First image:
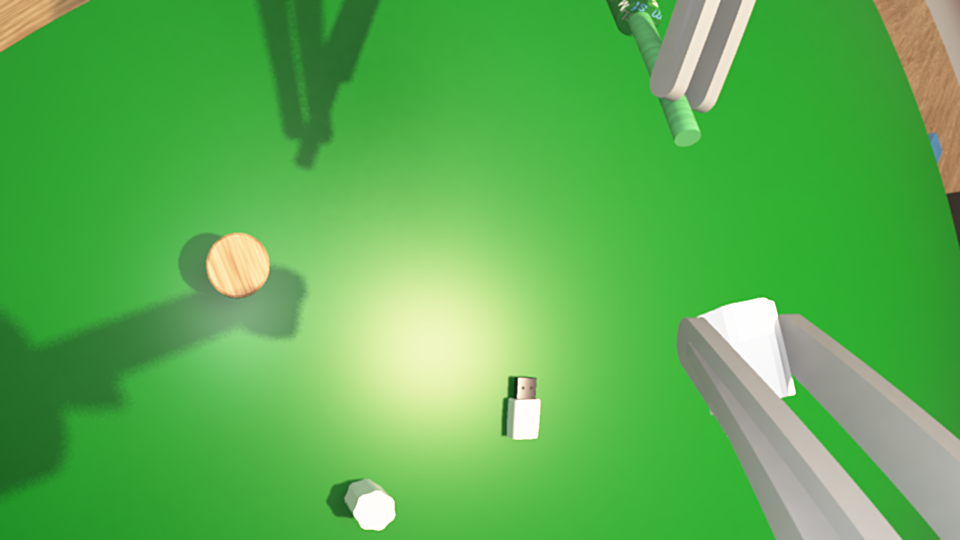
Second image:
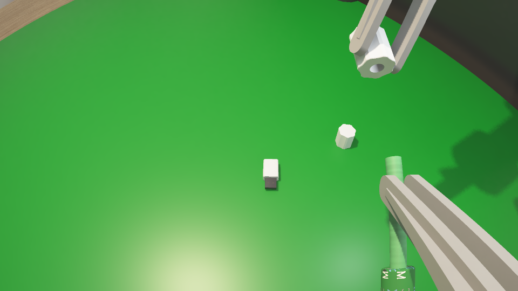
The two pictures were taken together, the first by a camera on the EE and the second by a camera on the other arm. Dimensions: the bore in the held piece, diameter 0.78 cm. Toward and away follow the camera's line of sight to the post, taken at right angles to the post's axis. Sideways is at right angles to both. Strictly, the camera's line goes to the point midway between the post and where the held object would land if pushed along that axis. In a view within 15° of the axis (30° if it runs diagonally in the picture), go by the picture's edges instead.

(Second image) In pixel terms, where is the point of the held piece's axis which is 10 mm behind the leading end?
(372, 52)

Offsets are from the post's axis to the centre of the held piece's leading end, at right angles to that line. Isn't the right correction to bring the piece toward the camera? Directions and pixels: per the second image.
Yes

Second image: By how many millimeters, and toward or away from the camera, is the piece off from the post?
3.0 mm away from the camera.

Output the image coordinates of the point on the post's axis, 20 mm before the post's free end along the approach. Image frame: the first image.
(710, 202)

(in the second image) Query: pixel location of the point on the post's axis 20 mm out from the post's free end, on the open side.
(388, 116)

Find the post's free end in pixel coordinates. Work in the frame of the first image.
(687, 138)

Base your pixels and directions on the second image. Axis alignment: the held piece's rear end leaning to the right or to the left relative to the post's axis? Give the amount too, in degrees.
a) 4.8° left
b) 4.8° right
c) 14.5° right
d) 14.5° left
a

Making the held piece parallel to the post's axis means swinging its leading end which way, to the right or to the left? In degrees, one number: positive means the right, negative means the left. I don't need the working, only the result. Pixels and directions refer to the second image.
-4.8

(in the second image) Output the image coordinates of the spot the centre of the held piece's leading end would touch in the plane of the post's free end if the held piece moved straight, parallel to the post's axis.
(390, 160)

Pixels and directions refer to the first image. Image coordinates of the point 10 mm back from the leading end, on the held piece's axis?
(741, 353)

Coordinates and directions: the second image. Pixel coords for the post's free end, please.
(393, 158)

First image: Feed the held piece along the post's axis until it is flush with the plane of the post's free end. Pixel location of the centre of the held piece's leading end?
(680, 145)

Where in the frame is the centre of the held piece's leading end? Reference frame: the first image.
(731, 312)

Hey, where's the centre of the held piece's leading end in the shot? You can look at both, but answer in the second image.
(377, 68)

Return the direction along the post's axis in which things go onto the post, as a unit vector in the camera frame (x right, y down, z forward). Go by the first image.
[-0.10, -0.90, 0.42]

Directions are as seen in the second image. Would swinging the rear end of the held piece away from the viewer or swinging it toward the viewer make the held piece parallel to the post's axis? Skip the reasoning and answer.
toward

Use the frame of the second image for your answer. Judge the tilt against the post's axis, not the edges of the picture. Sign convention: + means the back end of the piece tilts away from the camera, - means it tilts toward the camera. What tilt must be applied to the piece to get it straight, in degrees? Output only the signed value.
-1.9

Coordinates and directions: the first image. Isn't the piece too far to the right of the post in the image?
No
